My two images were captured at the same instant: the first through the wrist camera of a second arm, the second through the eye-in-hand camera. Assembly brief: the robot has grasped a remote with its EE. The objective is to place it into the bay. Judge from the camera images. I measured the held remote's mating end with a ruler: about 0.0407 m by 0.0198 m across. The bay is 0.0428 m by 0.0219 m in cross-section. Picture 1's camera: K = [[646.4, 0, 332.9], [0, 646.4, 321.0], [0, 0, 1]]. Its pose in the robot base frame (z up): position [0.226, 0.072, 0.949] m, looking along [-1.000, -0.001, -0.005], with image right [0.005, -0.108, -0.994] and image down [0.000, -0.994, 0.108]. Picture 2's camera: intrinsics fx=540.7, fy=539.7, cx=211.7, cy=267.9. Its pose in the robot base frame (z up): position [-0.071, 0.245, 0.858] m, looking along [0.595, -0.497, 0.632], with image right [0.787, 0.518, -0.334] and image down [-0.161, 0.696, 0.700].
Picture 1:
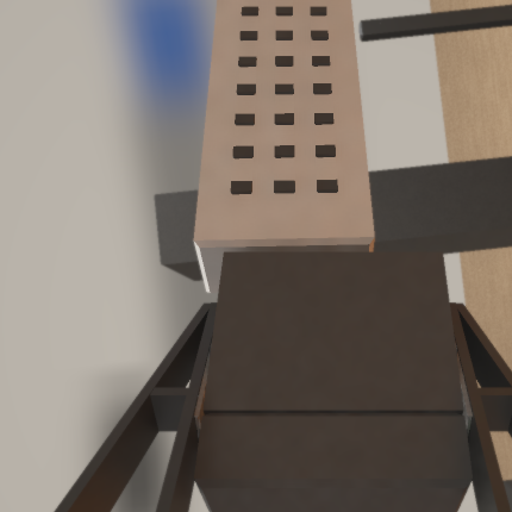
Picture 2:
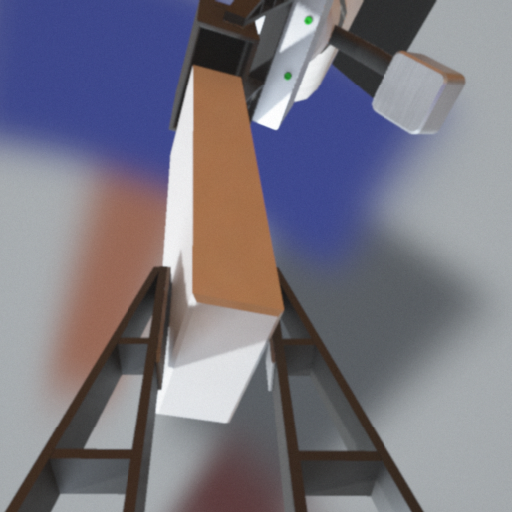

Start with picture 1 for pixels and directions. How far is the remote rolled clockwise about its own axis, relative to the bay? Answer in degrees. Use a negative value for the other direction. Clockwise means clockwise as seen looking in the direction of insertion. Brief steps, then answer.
Across its leading end, its midline runs from (204, 271) to (367, 267)
Matched to the bay, that would run from (205, 272) to (367, 266)
So it's rolled about 1° anticlockwise
Answer: -1
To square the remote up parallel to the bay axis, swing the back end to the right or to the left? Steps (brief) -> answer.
Leading end at (286, 269)
50 mm back along its center line: (286, 126)
If it were straight, that would be at (293, 133)
The difference has a component of 7.9 px to the left
At about 3.57 px/mm, that's 7.9 / 3.57 = 2.2 mm
Its back end leans asin(2.2 / 50) = 3° that way, so its leading end points to the right
Answer: Right
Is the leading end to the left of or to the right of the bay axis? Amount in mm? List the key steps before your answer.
Leading end at (286, 269), bay at (333, 288)
Gap along the axis ≈ 5.9 mm
Pushed straight in, it lands at (285, 288)
Its miss has a component of 47.9 px to the left
Scale that way ≈ 4.32 px/mm
Offset = 47.9 / 4.32 = 11.1 mm
Answer: 11.1 mm left
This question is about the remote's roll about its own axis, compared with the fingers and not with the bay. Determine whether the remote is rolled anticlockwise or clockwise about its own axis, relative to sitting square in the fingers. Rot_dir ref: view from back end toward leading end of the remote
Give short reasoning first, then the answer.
Across its leading end, its midline runs from (204, 271) to (367, 267)
Square in the fingers, that would run from (204, 257) to (363, 280)
So it's rolled about 15° clockwise
Answer: Clockwise
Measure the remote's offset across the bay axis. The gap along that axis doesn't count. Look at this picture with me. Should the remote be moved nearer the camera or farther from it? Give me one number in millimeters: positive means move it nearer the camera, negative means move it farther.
+0.7 mm
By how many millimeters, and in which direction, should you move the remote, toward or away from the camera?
0.7 mm toward the camera
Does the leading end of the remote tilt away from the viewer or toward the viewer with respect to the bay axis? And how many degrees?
3° away
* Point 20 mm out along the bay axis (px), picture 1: (333, 225)
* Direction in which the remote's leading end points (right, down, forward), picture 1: [0.04, 0.84, -0.54]
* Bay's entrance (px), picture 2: (212, 87)
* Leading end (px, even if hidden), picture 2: (204, 116)
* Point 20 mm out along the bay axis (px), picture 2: (211, 103)
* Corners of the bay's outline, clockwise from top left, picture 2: (200, 27), (253, 43), (222, 140), (174, 126)
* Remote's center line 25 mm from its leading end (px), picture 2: (205, 143)
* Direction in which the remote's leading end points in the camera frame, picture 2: [-0.03, -0.64, 0.77]
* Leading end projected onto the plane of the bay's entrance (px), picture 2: (204, 111)
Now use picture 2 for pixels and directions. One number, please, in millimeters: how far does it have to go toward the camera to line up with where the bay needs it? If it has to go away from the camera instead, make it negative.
+10.8 mm
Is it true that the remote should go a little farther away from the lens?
No
